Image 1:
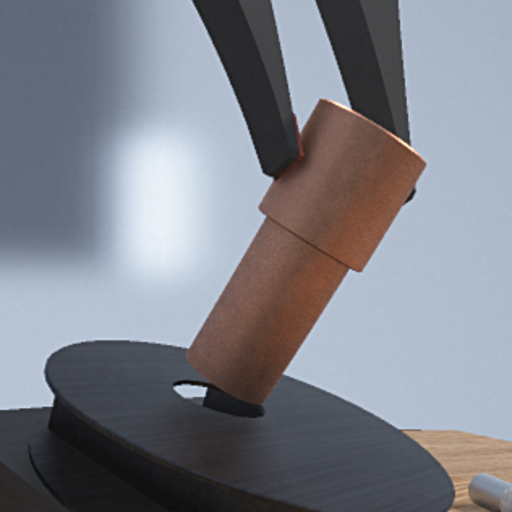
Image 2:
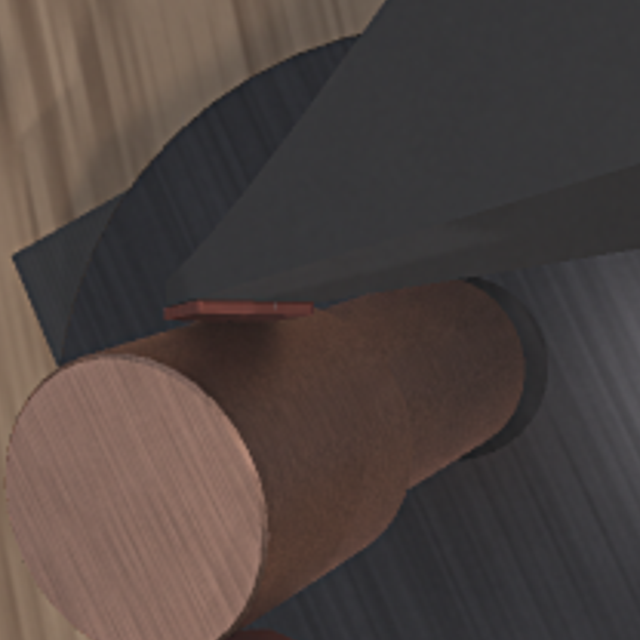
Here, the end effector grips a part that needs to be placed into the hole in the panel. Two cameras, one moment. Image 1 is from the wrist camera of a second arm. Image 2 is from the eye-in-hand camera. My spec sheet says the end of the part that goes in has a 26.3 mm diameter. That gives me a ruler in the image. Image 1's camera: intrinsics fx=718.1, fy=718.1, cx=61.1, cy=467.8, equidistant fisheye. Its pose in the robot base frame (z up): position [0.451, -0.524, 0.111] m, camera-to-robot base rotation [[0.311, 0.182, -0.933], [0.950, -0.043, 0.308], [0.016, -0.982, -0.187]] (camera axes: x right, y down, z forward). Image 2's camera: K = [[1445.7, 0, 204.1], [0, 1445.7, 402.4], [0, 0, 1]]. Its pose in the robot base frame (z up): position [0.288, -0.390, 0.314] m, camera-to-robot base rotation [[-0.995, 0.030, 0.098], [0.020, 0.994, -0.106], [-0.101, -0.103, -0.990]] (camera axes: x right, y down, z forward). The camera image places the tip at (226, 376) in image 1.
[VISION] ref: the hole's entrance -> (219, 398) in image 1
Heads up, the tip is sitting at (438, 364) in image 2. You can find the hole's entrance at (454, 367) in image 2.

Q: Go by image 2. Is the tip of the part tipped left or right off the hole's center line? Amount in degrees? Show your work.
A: Tip at (438, 364)
50 mm back along its center line: (272, 442)
If it were straight, that would be at (343, 363)
The difference has a component of 75.0 px left
At about 8.14 px/mm, that's 75.0 / 8.14 = 9.2 mm
Its tail end leans asin(9.2 / 50) = 11° that way, so its tip points right
Answer: 11° right

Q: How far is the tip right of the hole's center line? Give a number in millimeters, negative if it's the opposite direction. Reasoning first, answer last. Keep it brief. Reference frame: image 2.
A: Tip at (438, 364), hole at (454, 367)
Gap along the axis ≈ 7.0 mm
Pushed straight in, it lands at (449, 364)
Its miss has a component of 5.6 px left
Scale that way ≈ 6.53 px/mm
Offset = 5.6 / 6.53 = 0.9 mm
Answer: -0.9

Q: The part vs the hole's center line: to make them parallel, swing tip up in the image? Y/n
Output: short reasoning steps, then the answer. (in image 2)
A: Tip at (438, 364)
50 mm back along its center line: (272, 442)
If it were straight, that would be at (343, 363)
The difference has a component of 80.3 px down in the image
At about 8.52 px/mm, that's 80.3 / 8.52 = 9.4 mm
Its tail end leans asin(9.4 / 50) = 11° that way, so its tip points up in the image
Answer: No

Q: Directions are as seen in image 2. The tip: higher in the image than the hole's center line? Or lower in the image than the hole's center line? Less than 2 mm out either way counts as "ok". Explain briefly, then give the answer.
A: Tip at (438, 364), hole at (454, 367)
Gap along the axis ≈ 7.0 mm
Pushed straight in, it lands at (449, 364)
Its miss has a component of 3.4 px up in the image
Scale that way ≈ 6.58 px/mm
Offset = 3.4 / 6.58 = 0.5 mm
Answer: ok
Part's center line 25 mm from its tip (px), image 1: (271, 302)
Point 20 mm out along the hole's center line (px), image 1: (238, 332)
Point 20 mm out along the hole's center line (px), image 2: (424, 367)
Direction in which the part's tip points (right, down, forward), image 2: [0.53, -0.21, 0.82]
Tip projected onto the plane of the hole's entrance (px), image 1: (219, 398)

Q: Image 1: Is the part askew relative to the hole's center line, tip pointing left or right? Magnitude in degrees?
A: 15° left

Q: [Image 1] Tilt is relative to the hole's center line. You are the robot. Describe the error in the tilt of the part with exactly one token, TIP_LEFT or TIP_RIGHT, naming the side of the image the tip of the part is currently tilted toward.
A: TIP_LEFT

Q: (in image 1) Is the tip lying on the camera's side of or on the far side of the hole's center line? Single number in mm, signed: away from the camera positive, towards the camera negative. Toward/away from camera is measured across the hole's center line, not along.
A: -1.0

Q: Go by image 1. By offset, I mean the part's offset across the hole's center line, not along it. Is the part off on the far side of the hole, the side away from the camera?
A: No
